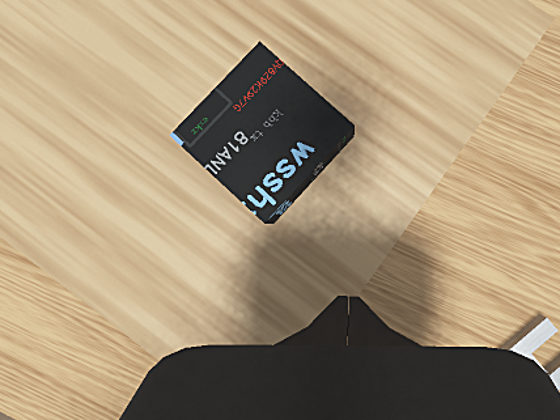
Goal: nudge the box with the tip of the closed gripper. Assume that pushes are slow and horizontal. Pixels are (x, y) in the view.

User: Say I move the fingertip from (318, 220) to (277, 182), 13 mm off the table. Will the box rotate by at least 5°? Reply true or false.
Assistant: true
